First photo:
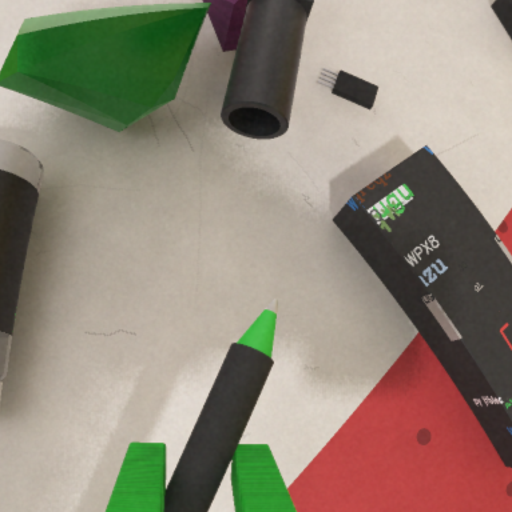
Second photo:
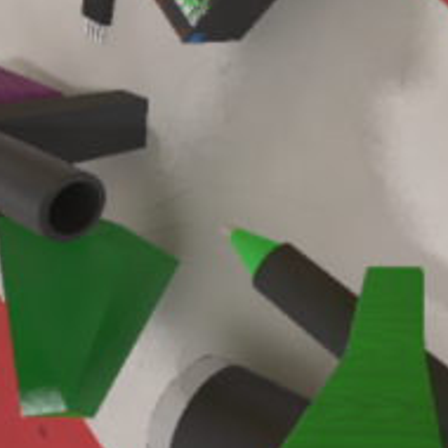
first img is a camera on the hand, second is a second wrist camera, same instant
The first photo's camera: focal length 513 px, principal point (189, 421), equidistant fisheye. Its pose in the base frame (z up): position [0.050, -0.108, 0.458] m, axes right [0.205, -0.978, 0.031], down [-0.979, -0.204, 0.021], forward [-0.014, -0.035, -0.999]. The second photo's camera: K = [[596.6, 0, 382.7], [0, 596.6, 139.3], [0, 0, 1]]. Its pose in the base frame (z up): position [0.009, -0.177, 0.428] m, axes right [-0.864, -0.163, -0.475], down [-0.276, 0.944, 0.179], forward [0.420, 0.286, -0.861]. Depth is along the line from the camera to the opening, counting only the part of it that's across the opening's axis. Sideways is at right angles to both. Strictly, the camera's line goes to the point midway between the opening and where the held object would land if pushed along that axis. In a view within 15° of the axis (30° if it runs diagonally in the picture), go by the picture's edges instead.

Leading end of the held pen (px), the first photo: (276, 299)
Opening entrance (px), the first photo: (254, 122)
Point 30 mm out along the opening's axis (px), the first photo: (232, 228)
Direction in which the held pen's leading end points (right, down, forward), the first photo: [0.41, -0.91, 0.06]
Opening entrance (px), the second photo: (75, 208)
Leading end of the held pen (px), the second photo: (223, 225)
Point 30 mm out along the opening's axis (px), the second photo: (168, 255)
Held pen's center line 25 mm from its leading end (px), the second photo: (319, 303)
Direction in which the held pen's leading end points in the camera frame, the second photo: [-0.78, -0.49, 0.40]
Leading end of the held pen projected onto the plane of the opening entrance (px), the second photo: (71, 157)
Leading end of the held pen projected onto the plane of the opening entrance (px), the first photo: (305, 132)

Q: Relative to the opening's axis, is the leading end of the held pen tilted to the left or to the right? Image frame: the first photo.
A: Right

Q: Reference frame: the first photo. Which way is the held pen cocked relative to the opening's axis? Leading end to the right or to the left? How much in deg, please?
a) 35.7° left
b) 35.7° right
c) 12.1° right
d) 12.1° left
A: c

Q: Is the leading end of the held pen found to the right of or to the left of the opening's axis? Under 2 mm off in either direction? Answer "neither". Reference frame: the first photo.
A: Right

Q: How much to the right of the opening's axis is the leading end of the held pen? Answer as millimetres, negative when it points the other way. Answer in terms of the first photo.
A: 12.7

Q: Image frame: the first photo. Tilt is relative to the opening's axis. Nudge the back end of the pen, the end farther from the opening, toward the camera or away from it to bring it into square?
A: Away from it

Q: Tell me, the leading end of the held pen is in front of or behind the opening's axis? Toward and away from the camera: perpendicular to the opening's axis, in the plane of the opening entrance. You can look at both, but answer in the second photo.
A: In front

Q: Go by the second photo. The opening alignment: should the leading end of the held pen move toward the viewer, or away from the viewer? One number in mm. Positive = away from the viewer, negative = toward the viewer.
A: 8.3
